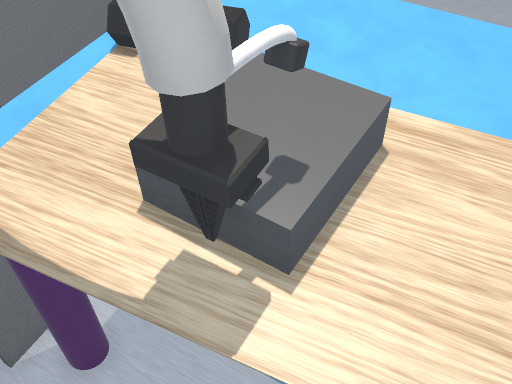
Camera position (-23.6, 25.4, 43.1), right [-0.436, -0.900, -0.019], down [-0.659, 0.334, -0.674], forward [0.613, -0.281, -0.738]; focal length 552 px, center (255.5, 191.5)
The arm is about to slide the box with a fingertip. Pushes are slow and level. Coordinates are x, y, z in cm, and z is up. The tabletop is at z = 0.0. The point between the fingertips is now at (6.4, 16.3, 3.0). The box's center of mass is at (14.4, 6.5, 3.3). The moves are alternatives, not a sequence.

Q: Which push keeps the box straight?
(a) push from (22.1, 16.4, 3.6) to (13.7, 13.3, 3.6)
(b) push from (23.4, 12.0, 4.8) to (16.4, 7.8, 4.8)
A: (b)

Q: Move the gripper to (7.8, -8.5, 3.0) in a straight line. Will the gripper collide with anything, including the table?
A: Yes

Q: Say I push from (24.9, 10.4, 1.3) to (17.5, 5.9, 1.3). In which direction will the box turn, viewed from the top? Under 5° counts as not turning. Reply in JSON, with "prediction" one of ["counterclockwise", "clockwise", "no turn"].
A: {"prediction": "clockwise"}

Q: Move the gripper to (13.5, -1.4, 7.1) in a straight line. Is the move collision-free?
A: No.

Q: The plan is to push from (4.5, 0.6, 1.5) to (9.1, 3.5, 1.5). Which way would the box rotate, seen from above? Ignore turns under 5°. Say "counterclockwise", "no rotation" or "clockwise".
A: no rotation
